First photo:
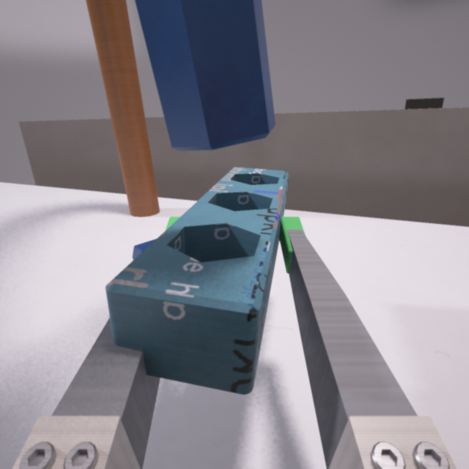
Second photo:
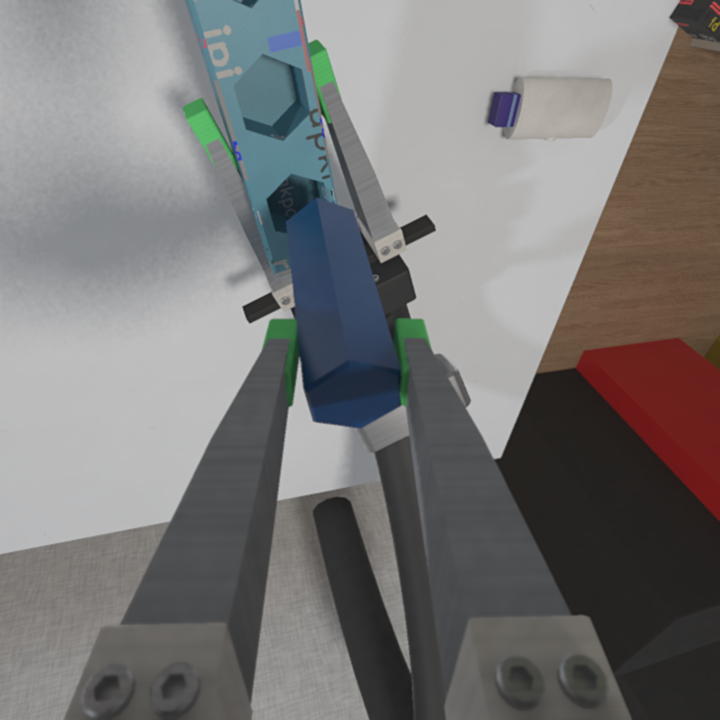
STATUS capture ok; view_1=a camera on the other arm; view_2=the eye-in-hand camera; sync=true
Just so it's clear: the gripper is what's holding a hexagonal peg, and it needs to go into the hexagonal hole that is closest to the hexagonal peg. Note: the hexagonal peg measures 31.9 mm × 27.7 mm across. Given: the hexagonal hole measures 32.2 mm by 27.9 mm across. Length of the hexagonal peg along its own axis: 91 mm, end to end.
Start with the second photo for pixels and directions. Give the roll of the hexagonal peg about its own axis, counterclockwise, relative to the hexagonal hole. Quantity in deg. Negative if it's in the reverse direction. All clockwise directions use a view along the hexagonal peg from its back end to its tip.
-1

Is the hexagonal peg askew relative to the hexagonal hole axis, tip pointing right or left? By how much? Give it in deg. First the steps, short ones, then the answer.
Tip at [322, 231]
50 mm back along its center line: [337, 307]
If it were straight, that would be at [364, 293]
The difference has a component of 26.2 px left
At about 2.79 px/mm, that's 26.2 / 2.79 = 9.4 mm
Its back end leans asin(9.4 / 50) = 11° that way, so its tip points right
So: Right, 11°

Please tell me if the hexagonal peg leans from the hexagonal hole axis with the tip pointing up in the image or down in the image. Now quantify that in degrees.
Up, 5°

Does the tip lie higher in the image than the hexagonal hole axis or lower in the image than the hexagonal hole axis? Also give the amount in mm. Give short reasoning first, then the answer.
Tip at [322, 231], hexagonal hole at [299, 207]
Gap along the axis ≈ 31.7 mm
Pushed straight in, it lands at [303, 202]
Its miss has a component of 4.4 px up in the image
Scale that way ≈ 2.08 px/mm
Offset = 4.4 / 2.08 = 2.1 mm
So: Higher, 2.1 mm
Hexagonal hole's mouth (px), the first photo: [215, 239]
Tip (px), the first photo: [226, 140]
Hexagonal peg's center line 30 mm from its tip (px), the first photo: [204, 19]
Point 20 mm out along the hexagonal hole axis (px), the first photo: [216, 180]
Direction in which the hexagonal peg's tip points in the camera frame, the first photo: [0.17, 0.90, 0.41]
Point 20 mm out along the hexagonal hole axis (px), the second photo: [310, 225]
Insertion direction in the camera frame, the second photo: [-0.34, -0.62, 0.71]
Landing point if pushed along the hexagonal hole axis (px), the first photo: [223, 238]
